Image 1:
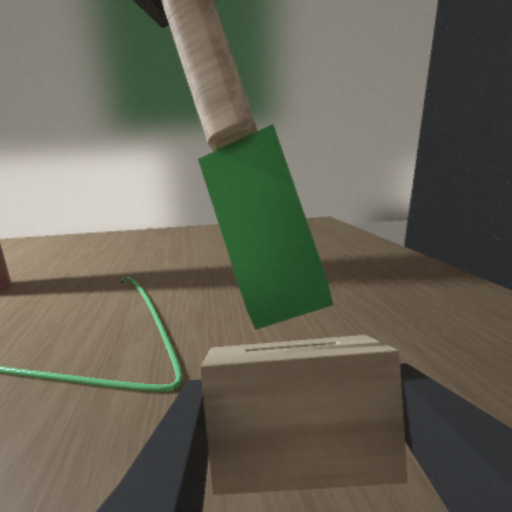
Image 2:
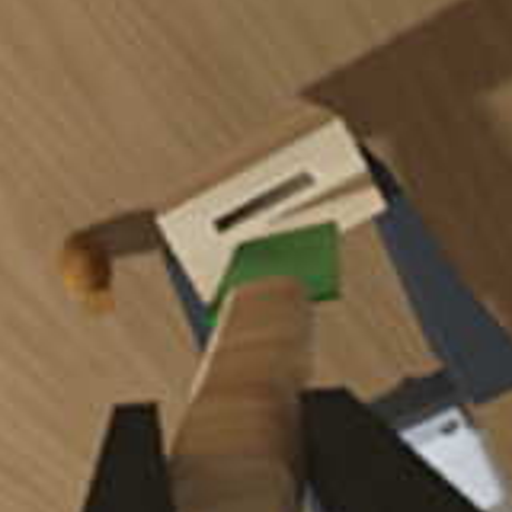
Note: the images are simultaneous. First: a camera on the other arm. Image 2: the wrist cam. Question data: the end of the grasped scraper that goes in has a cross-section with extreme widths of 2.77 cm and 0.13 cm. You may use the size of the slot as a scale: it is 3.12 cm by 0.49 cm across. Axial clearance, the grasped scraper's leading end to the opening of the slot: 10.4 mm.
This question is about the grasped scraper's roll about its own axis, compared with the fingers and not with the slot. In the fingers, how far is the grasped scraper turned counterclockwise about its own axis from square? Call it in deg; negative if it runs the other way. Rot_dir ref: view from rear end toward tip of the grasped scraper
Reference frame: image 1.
12
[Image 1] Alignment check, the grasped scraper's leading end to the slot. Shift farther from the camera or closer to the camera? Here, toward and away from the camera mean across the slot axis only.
farther
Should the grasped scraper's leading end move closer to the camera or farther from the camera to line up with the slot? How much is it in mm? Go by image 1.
6.9 mm farther
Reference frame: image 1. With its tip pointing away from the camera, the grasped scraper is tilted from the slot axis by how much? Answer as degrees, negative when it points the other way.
-7
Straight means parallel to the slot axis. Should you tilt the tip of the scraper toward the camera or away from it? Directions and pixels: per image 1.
away
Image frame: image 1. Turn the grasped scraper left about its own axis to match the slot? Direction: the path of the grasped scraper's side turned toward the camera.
no
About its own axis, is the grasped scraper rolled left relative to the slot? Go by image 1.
yes
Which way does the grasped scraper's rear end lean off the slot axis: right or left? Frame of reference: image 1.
left
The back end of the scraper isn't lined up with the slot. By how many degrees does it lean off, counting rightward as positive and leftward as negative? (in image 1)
-14°
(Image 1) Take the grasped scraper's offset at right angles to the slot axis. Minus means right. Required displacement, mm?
1.3 mm
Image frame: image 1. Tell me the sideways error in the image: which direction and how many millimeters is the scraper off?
Right, 1.3 mm
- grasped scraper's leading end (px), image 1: x=293, y=318
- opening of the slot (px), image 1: x=291, y=346
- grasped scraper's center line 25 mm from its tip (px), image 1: x=269, y=245
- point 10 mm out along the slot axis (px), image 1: x=289, y=317
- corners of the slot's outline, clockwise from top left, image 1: x=246, y=348, x=335, y=341, x=339, y=343, x=246, y=351
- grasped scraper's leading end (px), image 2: x=286, y=231
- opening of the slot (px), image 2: x=265, y=201
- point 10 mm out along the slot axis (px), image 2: x=272, y=210
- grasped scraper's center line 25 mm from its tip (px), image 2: x=281, y=257
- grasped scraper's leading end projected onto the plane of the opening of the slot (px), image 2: x=279, y=221
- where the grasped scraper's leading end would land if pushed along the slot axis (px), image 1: x=296, y=350
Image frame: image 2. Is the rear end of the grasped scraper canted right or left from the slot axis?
left
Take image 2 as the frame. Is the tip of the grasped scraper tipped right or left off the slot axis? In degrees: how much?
15° right
